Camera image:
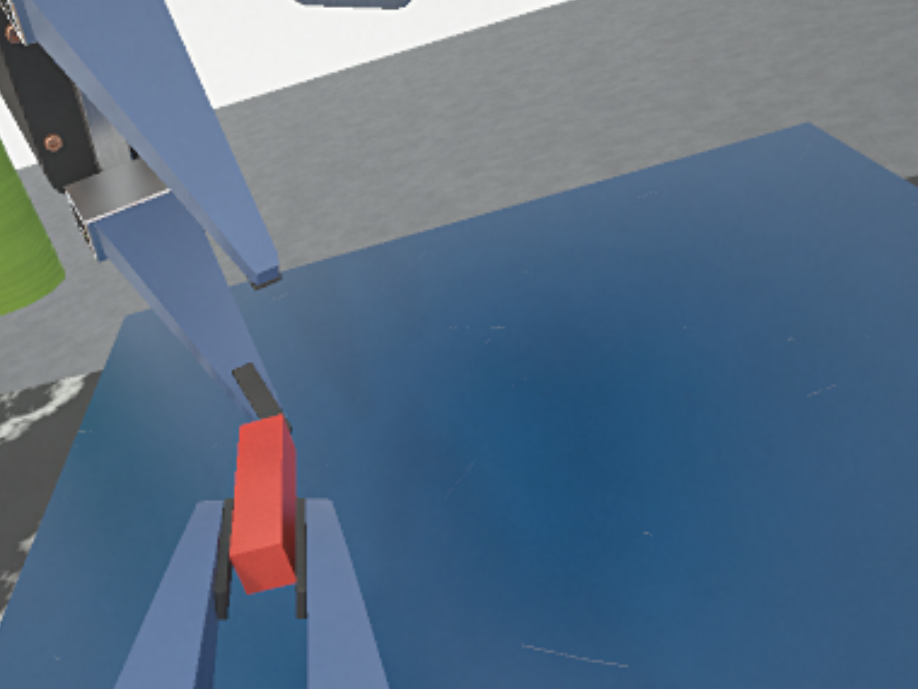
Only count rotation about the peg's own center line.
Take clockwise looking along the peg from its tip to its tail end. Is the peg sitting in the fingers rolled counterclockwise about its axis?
no
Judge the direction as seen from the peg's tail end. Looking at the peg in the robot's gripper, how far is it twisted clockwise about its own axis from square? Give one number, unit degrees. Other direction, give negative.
-16
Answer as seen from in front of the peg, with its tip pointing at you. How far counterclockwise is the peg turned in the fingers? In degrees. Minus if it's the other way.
-16
